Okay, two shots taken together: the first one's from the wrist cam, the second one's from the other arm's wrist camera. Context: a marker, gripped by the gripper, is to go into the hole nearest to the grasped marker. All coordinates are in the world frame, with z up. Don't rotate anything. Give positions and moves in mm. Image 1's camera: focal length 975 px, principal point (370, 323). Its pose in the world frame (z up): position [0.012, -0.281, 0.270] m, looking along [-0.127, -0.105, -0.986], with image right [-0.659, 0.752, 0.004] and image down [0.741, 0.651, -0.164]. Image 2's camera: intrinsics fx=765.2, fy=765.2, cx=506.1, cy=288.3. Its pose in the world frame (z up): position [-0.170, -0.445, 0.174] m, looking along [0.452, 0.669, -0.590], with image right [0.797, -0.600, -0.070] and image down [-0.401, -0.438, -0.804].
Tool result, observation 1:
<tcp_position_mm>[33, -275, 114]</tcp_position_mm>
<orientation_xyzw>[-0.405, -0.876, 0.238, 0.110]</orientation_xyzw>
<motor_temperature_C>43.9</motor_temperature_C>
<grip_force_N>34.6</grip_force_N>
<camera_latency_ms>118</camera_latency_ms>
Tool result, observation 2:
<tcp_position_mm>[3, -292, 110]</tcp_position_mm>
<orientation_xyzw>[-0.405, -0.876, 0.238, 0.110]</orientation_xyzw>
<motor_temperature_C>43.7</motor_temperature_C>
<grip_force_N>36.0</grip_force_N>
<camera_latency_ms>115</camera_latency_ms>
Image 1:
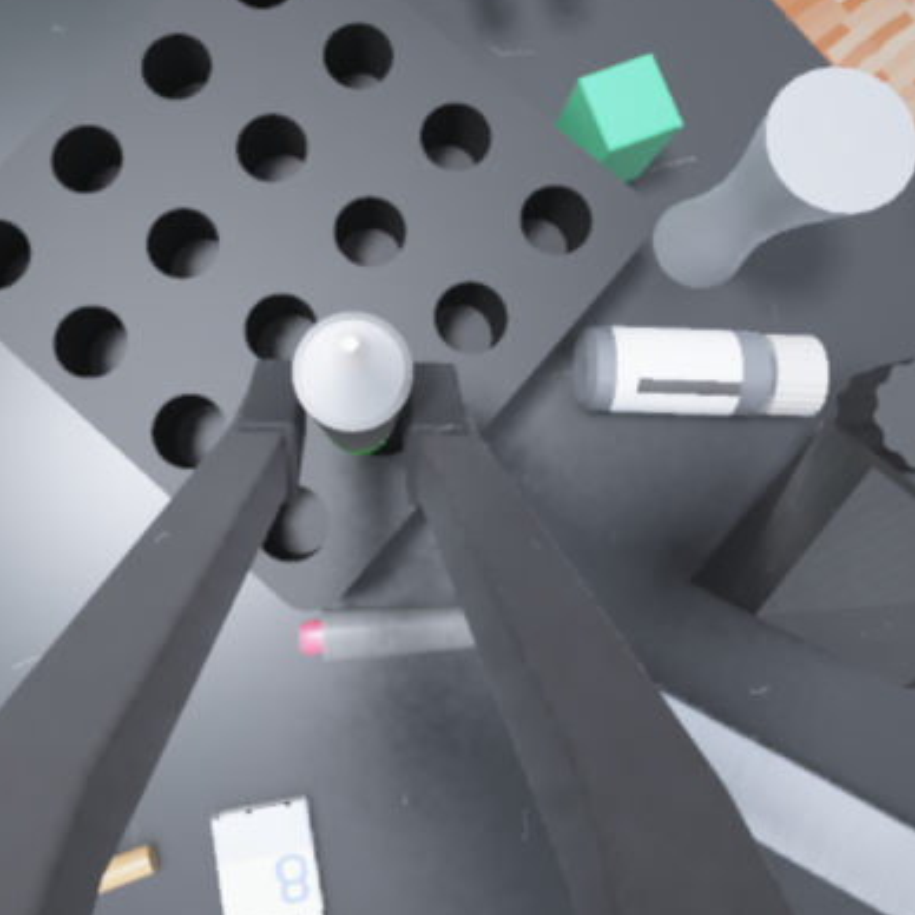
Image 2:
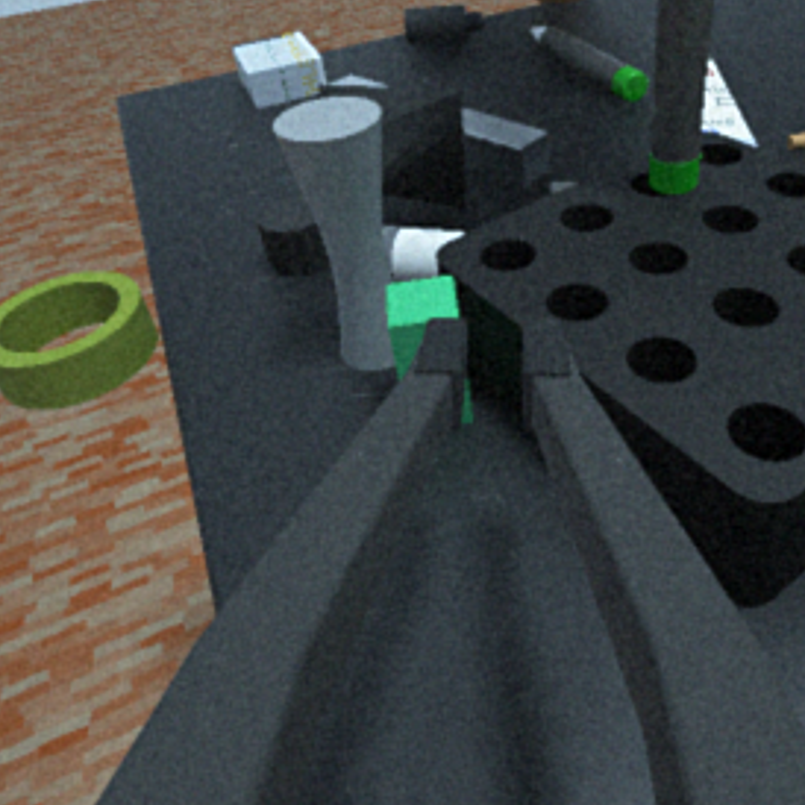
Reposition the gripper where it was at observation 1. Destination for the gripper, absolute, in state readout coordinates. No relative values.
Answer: [33, -275, 114]
